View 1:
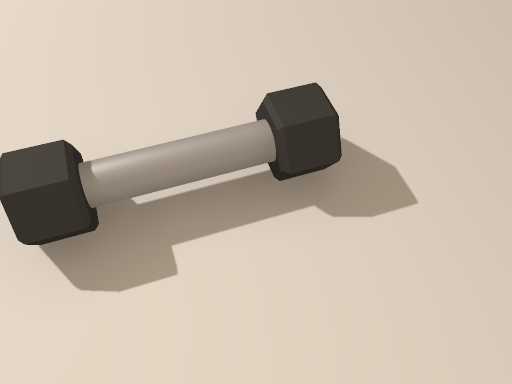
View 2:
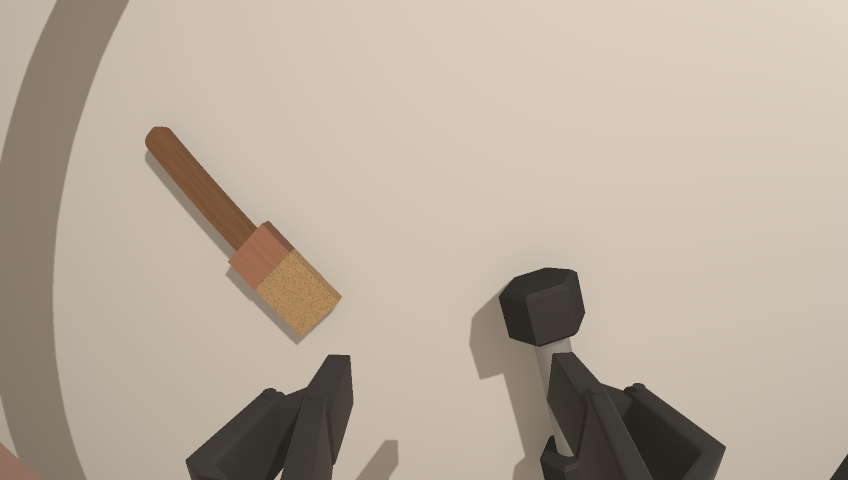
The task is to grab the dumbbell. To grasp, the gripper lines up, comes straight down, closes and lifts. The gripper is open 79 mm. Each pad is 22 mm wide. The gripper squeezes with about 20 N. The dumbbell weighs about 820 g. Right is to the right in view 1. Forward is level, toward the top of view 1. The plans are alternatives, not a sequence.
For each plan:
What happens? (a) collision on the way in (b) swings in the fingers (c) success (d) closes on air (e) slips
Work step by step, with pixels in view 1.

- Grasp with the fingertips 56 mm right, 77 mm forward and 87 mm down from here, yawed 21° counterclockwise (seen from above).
Open fingertips: (137, 102) and (180, 215)
Their height above the table: 38 mm
Way in: clear.
Between the pads: nothing. They close 4 mm short of it.
Answer: d

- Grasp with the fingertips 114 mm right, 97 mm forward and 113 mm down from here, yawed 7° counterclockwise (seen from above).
Open fingertips: (259, 110) and (283, 216)
Their height above the table: 12 mm
Way in: clear.
The fingers overlap it by 33 mm from their tips.
Width at the pads: 52 mm
Once gripped, the pads press on it head-on.
Weight: about 820 g
Center of mass: (180, 162), 51 mm horizontally from the middle of where it's gripped
That's more twist than the pads can resist.
Answer: b

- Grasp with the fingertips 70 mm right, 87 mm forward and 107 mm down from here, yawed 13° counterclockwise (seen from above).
Open fingertips: (178, 115) and (205, 224)
Their height above the table: 18 mm
Way in: clear.
The fingers overlap it by 16 mm from their tips.
Width at the pads: 24 mm
Once gripped, the pads press on it head-on.
Weight: about 820 g
Center of mass: (180, 162), 5 mm horizontally from the middle of where it's gripped
The pads can hold that.
Answer: c
